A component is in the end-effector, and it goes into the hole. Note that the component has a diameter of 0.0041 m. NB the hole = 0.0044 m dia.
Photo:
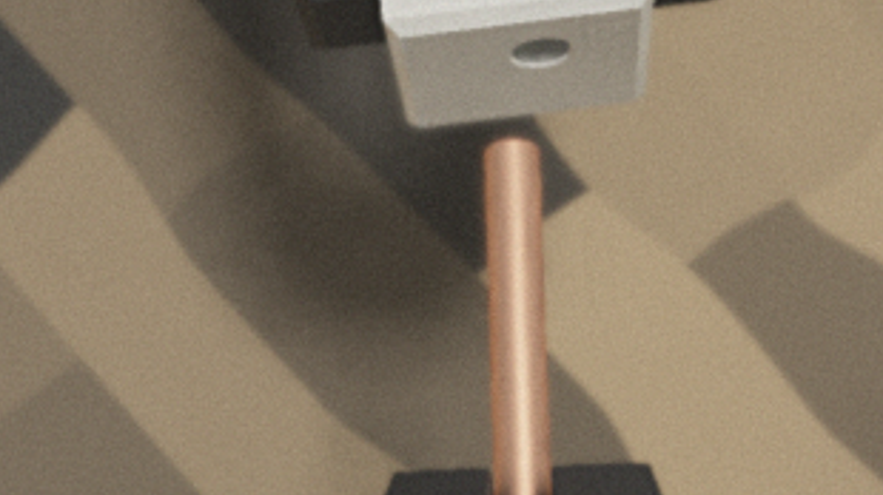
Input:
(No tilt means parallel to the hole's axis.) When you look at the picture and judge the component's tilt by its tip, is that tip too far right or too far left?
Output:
The tip is too far right.

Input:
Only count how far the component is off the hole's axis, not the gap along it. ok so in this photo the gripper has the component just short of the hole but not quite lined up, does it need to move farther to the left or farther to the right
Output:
farther to the right

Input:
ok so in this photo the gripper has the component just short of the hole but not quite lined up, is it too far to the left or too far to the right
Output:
too far to the left

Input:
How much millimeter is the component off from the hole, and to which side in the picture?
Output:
3 mm to the left
